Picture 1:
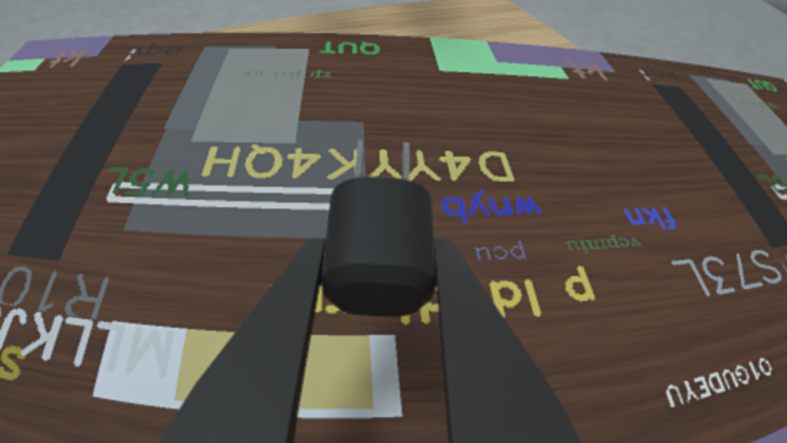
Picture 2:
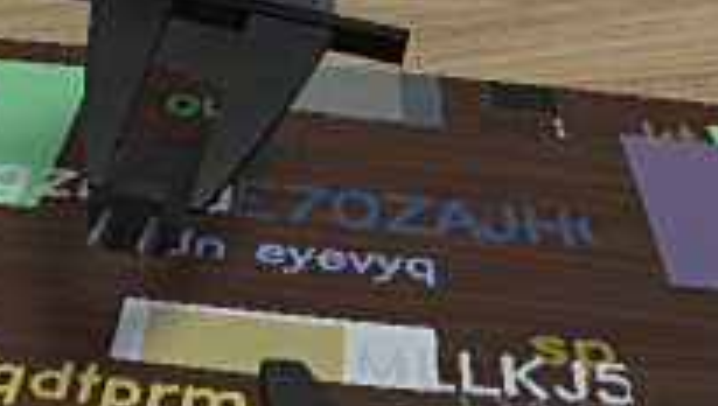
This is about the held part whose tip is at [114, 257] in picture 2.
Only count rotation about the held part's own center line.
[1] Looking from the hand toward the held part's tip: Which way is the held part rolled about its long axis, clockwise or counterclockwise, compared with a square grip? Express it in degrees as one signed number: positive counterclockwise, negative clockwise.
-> -5
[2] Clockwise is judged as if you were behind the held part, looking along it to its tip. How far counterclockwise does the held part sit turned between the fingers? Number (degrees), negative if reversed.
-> -5
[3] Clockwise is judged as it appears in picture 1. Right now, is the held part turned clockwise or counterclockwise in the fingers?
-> Clockwise
